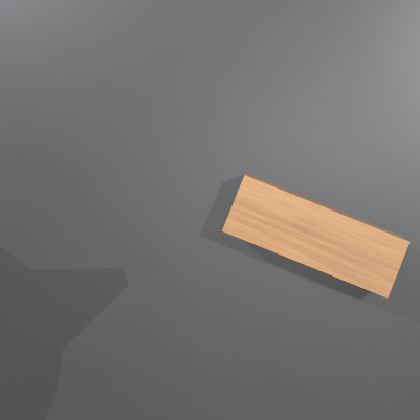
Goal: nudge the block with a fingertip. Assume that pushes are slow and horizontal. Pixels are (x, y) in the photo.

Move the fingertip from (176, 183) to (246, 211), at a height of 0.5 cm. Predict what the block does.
It slides along with almost no turn.
